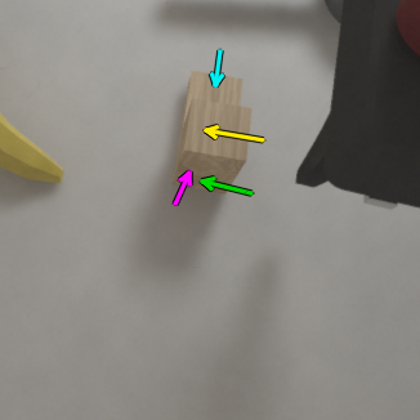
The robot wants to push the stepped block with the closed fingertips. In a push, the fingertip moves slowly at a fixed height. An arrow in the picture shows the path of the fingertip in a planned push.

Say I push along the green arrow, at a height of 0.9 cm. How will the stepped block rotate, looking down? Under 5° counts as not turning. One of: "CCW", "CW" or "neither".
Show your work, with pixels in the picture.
The push goes from [251, 193] to [202, 181].
In the picture, it goes mostly left.
The center of mass is at [210, 136]. Projected to the push's height, it's at [206, 145].
The push's line passes below the center of mass.
Pushing left, below the center of mass, turns it clockwise.
Answer: CW
